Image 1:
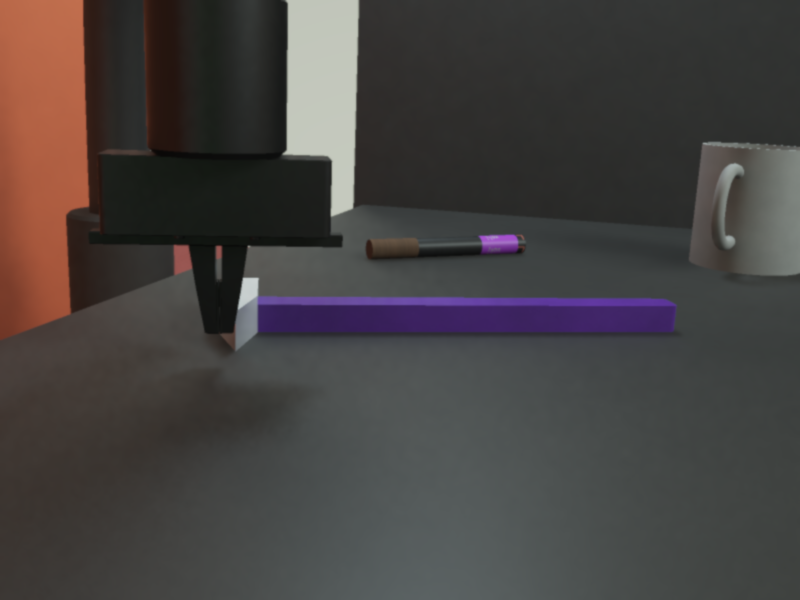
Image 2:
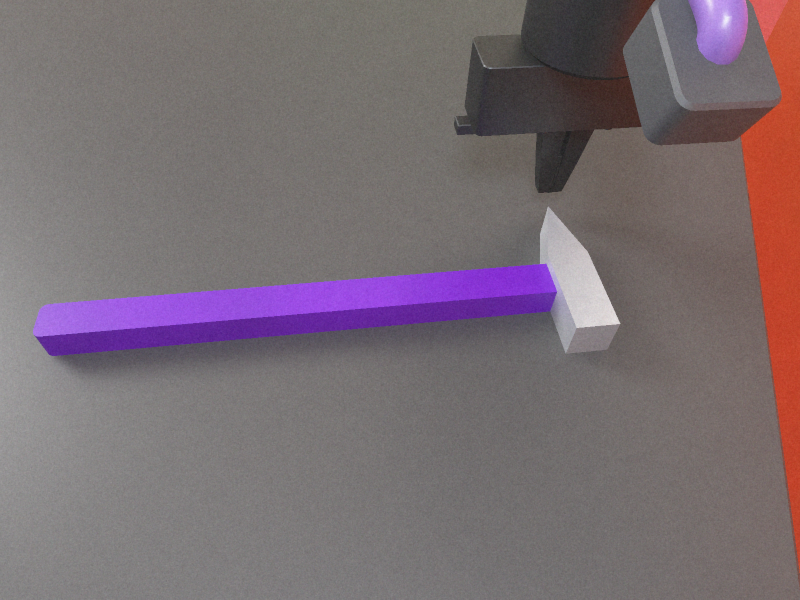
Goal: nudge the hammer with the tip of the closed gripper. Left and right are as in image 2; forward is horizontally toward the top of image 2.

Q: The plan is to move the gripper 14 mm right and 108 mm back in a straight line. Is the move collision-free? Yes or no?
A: No
